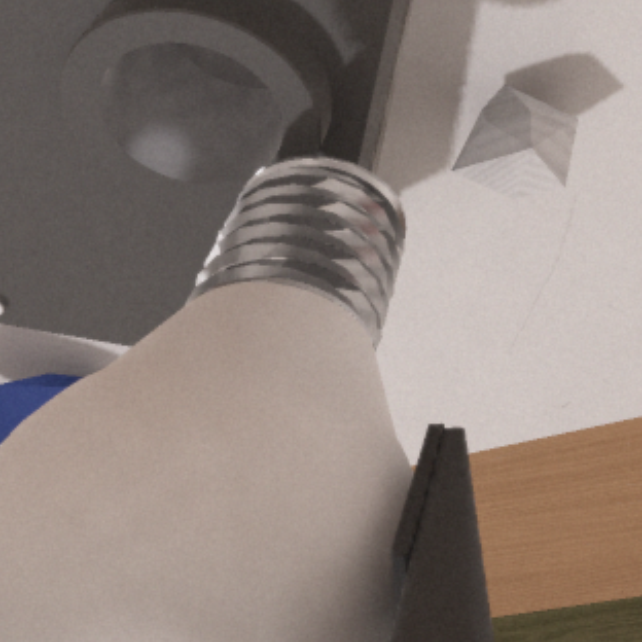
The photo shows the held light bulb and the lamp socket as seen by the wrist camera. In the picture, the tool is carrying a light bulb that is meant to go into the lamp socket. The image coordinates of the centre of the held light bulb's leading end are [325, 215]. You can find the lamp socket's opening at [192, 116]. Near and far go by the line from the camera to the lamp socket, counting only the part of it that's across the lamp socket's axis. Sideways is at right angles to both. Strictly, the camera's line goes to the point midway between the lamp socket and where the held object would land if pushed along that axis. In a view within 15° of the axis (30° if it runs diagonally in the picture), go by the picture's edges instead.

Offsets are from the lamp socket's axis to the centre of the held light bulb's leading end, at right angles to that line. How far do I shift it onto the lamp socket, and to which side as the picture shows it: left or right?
23.7 mm to the left

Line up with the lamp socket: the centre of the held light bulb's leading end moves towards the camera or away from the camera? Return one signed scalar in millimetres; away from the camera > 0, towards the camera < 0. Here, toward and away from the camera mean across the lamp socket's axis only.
-2.3

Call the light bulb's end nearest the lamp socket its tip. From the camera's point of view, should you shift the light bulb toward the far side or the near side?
The near side

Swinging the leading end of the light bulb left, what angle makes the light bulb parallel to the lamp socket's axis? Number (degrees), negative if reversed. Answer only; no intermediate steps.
0
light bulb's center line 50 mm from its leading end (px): [211, 526]
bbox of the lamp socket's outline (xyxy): [98, 42, 283, 183]
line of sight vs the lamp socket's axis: 43 deg
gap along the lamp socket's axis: 7.3 mm
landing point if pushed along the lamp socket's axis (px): [336, 183]
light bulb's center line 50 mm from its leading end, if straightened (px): [211, 526]
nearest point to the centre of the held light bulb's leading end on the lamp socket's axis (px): [173, 147]
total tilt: 0 deg
